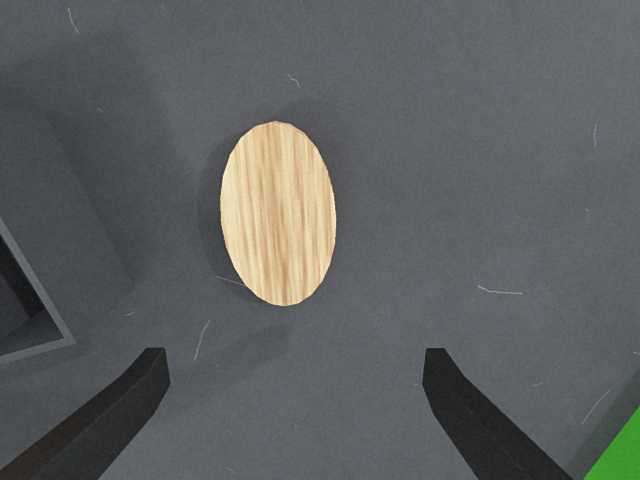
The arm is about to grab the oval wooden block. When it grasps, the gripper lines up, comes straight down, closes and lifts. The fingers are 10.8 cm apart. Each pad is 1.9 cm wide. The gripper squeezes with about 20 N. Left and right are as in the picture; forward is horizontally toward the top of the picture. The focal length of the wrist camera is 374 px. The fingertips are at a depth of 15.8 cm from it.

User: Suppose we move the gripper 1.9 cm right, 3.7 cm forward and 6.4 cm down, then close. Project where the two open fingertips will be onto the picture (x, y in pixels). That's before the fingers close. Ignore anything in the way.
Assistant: (238, 235) and (433, 235)

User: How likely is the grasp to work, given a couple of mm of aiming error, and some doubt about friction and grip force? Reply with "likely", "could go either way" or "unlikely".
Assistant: unlikely
